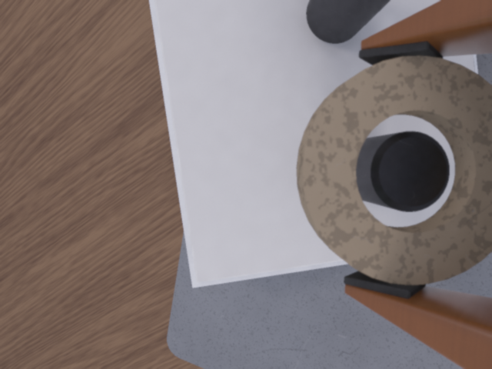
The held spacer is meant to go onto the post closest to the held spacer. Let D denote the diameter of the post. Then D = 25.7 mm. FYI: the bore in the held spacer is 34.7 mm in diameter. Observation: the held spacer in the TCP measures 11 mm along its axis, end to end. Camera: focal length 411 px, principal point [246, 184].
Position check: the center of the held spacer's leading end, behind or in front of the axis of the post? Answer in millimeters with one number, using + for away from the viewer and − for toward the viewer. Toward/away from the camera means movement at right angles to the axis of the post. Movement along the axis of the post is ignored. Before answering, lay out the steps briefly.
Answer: Leading end at [400, 171], post at [413, 171]
Gap along the axis ≈ 0.3 mm
Pushed straight on, it lands at [399, 171]
Its miss has a component of 13.5 px toward the viewer
Scale that way ≈ 3.15 px/mm
Offset = 13.5 / 3.15 = 4.3 mm
=> -4.3

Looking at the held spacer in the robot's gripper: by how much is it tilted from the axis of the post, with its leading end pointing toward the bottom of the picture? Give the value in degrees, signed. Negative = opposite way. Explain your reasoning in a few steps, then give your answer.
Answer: Leading end at [400, 171]
10 mm back along its center line: [415, 172]
If it were straight, that would be at [415, 172]
The difference has a component of 0.0 px toward the bottom of the picture
At about 3.52 px/mm, that's 0.0 / 3.52 = 0.0 mm
Its rear end leans asin(0.0 / 10) = 0° that way
=> 0
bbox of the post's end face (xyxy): [379, 136, 447, 206]
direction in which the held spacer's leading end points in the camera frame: [-0.05, -0.05, 1.00]
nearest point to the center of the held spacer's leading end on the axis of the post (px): [413, 171]
